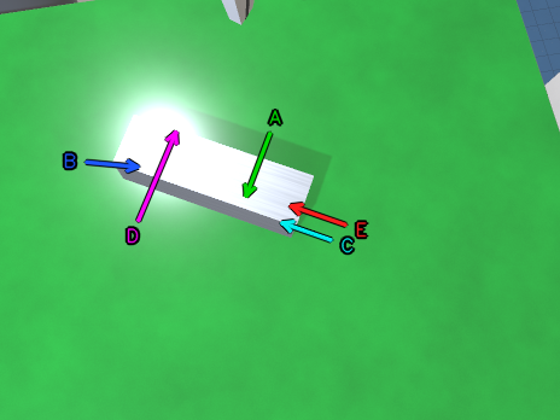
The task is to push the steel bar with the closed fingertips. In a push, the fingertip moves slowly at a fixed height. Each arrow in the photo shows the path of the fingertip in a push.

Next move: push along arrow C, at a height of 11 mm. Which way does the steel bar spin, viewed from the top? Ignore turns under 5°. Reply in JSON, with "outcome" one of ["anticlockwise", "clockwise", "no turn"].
{"outcome": "no turn"}
